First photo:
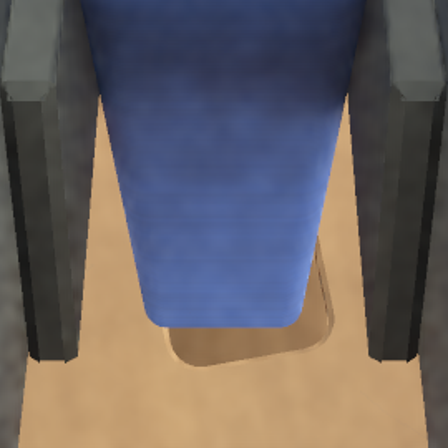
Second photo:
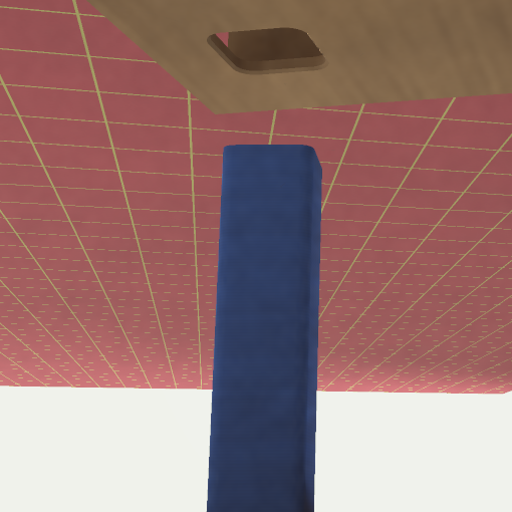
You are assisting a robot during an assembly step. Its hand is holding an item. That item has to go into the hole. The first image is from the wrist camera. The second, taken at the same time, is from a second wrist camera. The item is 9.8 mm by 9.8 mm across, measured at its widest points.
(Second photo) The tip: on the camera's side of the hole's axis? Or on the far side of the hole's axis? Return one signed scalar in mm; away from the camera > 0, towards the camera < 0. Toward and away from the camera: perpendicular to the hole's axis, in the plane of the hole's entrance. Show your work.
The second photo: tip at (274, 159), hole at (269, 52)
The first photo: tip at (223, 249), hole at (240, 277)
Let g be the gap along the axis, d the offset away from the second photo's camera, and s the offset to the right in the second photo
s ≈ 1.0 mm
In the second photo it looks 11.7 mm out along the axis: 0.91 g + 0.4 d = 11.7
In the first photo it looks 1.7 mm out along the axis: 0.22 g + 0.97 d + 0.13 s = 1.7
Solving: g = 13.5 mm, d = -1.4 mm
Answer: -1.4
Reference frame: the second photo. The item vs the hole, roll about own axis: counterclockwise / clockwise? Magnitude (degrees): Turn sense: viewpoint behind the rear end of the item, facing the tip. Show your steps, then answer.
Across its tip, its midline runs from (230, 159) to (318, 159)
Matched to the hole, that would run from (232, 161) to (316, 156)
So it's rolled about 10° clockwise
Answer: 10 degrees clockwise
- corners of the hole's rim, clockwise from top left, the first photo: (149, 215), (303, 188), (334, 342), (175, 371)
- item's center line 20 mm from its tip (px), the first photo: (223, 159)
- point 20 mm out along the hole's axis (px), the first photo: (243, 203)
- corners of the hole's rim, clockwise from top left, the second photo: (203, 35), (300, 27), (330, 68), (241, 74)
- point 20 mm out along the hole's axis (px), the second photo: (263, 219)
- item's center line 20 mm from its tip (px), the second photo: (268, 336)
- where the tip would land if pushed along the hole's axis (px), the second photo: (278, 48)
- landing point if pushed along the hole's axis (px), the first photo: (223, 294)
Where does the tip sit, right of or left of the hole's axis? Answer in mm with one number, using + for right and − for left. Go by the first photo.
-1.2
